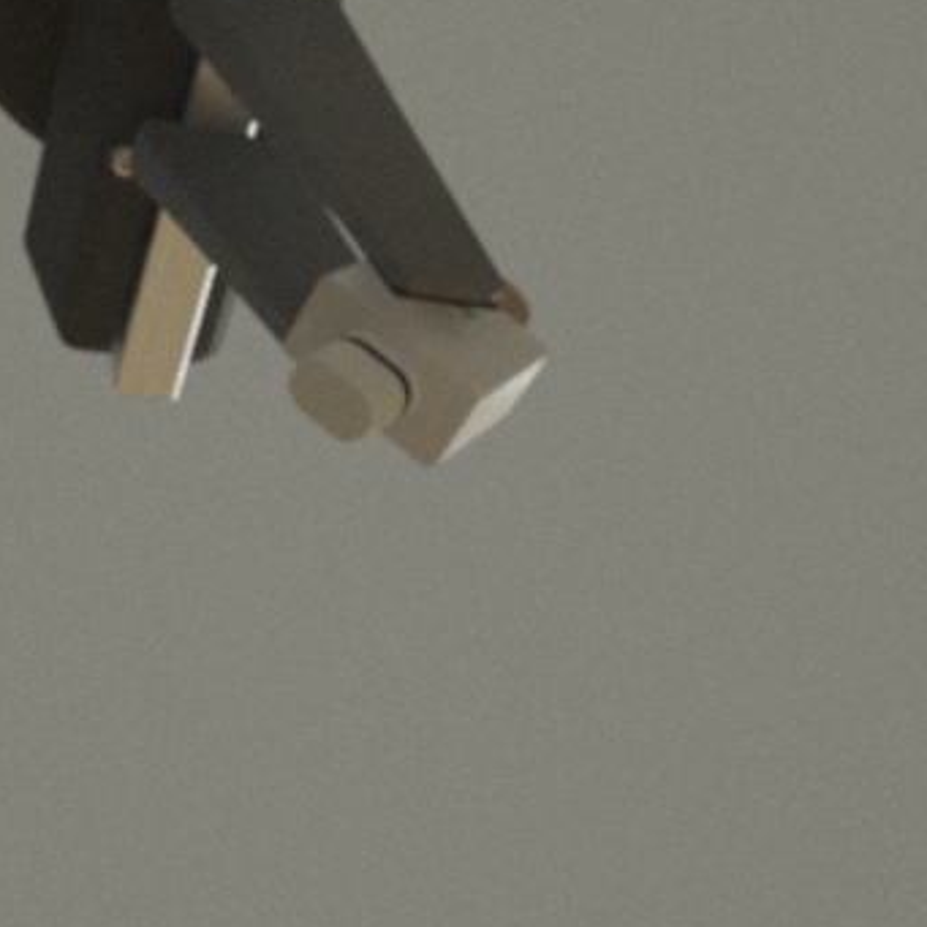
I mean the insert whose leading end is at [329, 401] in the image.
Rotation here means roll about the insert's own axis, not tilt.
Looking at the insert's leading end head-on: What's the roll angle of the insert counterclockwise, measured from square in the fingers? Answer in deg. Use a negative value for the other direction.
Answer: -11
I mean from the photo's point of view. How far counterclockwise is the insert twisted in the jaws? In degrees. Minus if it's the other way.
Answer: -11
